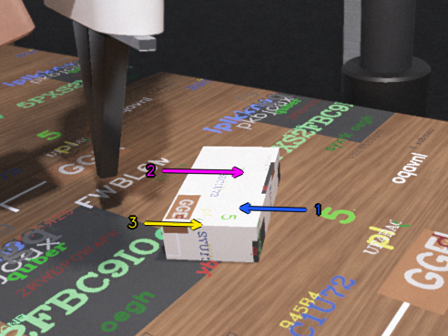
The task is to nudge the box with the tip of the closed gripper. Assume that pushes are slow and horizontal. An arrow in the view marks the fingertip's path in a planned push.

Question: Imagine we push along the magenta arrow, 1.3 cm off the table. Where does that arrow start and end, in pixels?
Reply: From (163, 170) to (241, 172)

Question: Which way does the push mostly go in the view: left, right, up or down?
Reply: right

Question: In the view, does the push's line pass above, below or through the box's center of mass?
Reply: Above it

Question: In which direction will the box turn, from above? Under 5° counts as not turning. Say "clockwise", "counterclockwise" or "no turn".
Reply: clockwise
